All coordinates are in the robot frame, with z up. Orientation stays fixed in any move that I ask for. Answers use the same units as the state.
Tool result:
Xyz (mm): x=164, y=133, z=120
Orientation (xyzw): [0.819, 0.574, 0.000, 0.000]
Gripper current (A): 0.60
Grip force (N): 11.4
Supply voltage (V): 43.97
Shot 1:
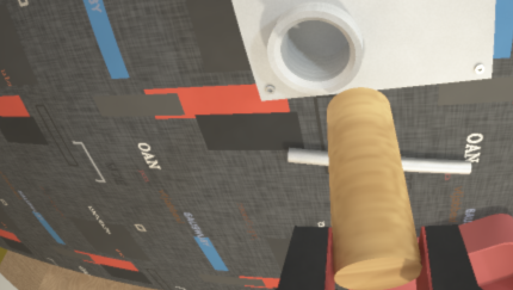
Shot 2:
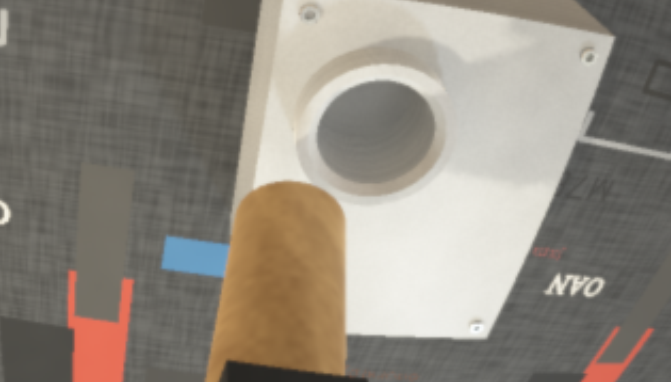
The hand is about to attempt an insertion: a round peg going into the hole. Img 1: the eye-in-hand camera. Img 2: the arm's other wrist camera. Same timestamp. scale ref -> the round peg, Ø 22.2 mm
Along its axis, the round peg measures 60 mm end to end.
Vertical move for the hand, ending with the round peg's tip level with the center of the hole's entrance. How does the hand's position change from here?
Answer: x=0, y=0, z=-13

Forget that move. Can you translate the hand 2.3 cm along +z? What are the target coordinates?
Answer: x=164, y=133, z=143

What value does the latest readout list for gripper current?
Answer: 0.60 A
